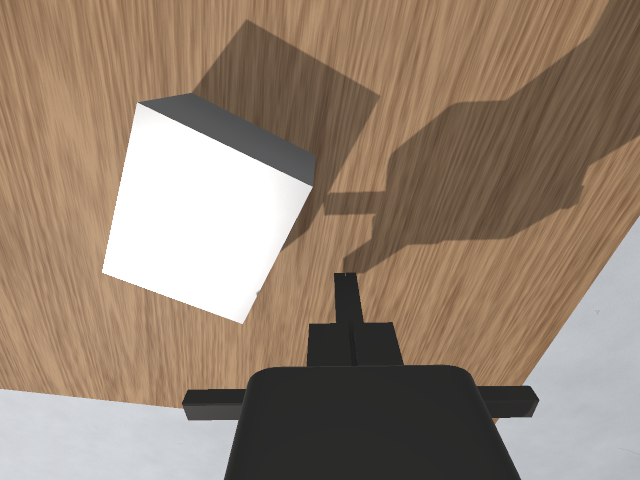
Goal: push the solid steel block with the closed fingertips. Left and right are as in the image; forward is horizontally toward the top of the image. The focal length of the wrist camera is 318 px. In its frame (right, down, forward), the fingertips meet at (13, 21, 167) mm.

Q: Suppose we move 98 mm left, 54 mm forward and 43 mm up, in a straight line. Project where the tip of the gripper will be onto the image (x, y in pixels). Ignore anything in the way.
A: (61, 218)

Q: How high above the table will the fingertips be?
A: 50 mm

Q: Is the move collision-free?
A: No.

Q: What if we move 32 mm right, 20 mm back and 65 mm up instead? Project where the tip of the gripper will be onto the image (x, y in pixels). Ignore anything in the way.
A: (436, 423)

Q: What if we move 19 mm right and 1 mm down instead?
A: (380, 278)
